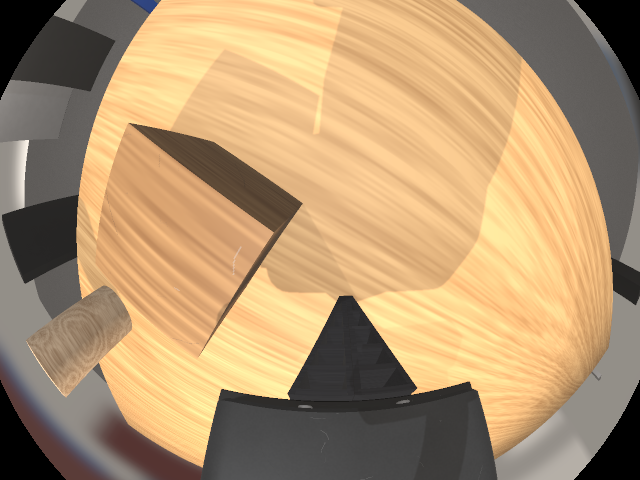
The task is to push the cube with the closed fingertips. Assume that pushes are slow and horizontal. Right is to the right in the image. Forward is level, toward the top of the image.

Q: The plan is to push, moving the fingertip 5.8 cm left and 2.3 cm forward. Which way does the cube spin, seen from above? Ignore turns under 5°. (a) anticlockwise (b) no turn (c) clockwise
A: c

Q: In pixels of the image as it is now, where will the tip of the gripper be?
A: (241, 263)

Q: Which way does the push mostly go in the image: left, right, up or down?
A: left

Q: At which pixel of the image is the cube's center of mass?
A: (197, 230)

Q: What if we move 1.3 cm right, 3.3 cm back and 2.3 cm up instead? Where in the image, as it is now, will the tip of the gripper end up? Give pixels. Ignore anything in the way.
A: (367, 370)

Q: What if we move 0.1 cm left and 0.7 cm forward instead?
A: (344, 292)
